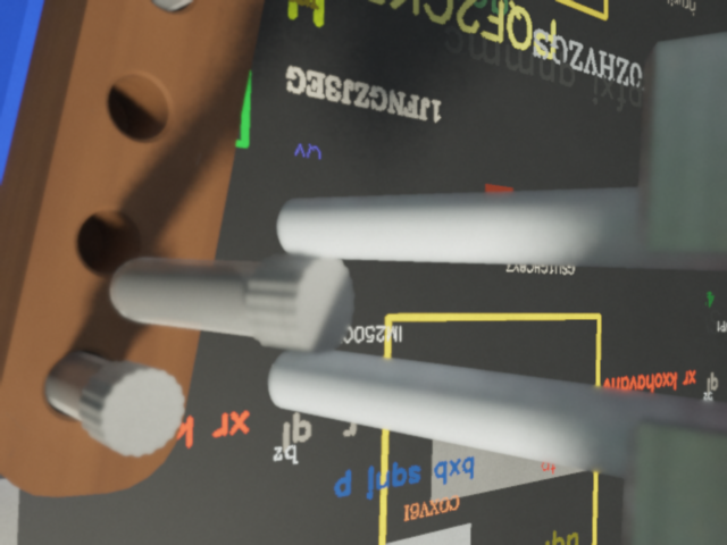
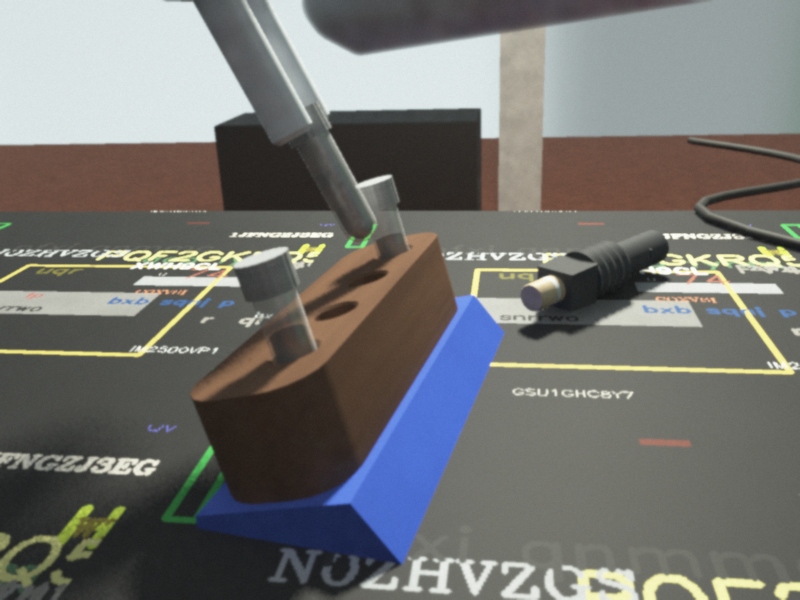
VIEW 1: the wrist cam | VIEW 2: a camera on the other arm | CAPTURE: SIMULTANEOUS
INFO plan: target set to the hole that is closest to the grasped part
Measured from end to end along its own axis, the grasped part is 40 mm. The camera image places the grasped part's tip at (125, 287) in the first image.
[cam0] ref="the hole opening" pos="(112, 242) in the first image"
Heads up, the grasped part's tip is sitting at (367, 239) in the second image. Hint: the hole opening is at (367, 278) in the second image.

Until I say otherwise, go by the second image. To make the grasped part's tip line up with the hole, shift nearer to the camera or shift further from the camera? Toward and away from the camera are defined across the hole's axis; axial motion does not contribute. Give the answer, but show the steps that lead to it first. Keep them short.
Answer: The second image: tip at (367, 239), hole at (367, 278)
The first image: tip at (125, 287), hole at (112, 242)
Let g be the gap along the axis, d the offset away from the second image's camera, and s the offset to the right in the second image
s ≈ 3.4 mm
In the second image it looks 10.4 mm out along the axis: 0.97 g + 0.24 d = 10.4
In the first image it looks 7.2 mm across the axis (down is positive): 0.97 d + 0.23 s = 7.2
Solving: g = 9.1 mm, d = 6.6 mm
So: Nearer

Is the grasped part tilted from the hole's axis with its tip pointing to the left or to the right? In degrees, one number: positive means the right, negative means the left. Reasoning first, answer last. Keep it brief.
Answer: Tip at (367, 239)
30 mm back along its center line: (315, 144)
If it were straight, that would be at (334, 136)
The difference has a component of 21.2 px to the left
At about 3.65 px/mm, that's 21.2 / 3.65 = 5.8 mm
Its rear end leans asin(5.8 / 30) = 11° that way, so its tip points to the right
So: 11

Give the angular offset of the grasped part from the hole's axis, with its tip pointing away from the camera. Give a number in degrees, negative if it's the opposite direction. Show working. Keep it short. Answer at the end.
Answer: If it were straight, the grasped part would be seen about 79° from end-on
It's seen about 81° from end-on
Its rear end leans 81 - 79 = 2° further from the camera, so its tip points nearer to the camera
So: -2

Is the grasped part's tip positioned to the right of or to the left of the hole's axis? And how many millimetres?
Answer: Right, 3.4 mm
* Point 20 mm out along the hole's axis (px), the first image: (170, 244)
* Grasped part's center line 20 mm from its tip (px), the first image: (213, 295)
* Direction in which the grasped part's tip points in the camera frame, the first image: [-0.85, -0.04, 0.53]
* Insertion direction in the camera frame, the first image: [-0.72, -0.05, 0.69]
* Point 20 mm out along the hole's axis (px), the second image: (345, 210)
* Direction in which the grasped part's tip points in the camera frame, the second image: [0.47, 0.85, 0.24]
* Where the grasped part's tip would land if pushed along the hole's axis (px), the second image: (376, 269)
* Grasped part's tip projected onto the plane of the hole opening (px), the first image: (101, 284)

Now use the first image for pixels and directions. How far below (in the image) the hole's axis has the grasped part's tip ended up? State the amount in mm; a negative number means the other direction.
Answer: 7.4
